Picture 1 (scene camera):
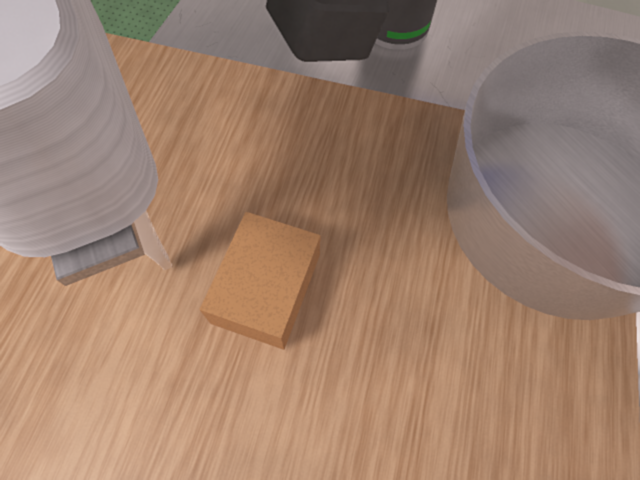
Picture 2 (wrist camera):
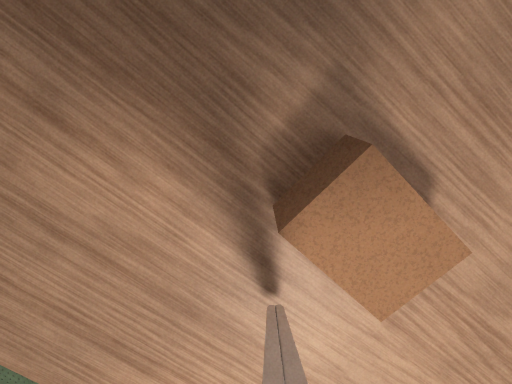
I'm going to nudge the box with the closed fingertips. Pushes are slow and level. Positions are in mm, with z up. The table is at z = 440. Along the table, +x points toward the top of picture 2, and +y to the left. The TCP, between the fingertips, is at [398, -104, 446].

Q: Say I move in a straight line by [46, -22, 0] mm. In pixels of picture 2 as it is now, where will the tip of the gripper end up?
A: [325, 223]

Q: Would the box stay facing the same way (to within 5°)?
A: No

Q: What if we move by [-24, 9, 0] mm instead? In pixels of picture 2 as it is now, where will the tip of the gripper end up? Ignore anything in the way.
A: [256, 344]
